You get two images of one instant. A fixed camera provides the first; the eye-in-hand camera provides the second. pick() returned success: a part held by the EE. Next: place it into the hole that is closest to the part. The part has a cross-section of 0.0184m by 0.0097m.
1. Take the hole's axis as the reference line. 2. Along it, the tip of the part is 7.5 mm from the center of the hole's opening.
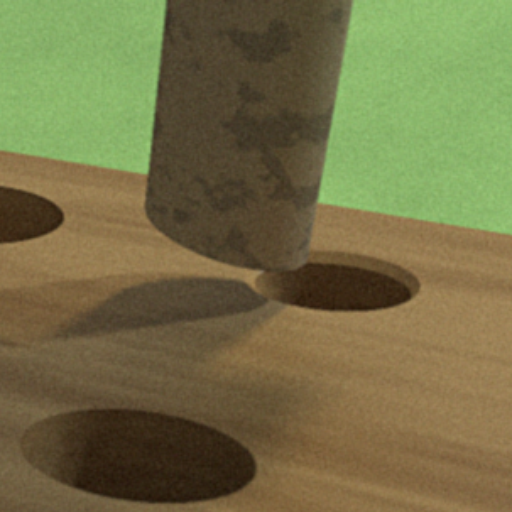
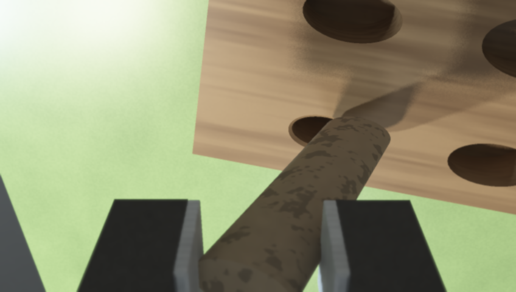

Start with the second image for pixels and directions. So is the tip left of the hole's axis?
no
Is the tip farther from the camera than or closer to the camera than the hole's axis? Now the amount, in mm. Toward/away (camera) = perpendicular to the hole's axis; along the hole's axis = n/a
closer, 3.3 mm
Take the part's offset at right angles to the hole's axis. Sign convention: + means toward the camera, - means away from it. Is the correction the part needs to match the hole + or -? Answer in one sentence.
The correction is -.
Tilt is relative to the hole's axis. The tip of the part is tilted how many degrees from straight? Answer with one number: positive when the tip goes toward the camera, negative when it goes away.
-8°
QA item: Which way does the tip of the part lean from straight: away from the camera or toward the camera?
The tip leans 8° away from the camera.
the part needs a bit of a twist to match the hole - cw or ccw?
cw
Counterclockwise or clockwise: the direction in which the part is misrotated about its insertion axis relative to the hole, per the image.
counterclockwise
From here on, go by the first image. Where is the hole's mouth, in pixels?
[330, 280]
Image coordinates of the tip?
[225, 231]
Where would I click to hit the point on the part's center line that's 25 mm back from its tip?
[253, 32]
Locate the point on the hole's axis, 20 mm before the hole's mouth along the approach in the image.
[307, 107]
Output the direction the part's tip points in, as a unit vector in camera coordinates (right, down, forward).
[-0.11, 0.71, 0.70]
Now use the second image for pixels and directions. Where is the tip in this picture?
[357, 133]
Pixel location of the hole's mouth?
[323, 133]
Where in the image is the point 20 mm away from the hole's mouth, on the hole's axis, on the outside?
[323, 170]
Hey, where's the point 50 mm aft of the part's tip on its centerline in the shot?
[291, 220]
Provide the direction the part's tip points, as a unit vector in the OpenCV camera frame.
[0.41, -0.36, 0.84]
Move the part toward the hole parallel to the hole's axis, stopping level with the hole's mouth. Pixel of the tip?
[355, 121]
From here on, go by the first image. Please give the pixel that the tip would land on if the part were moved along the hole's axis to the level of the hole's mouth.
[235, 293]
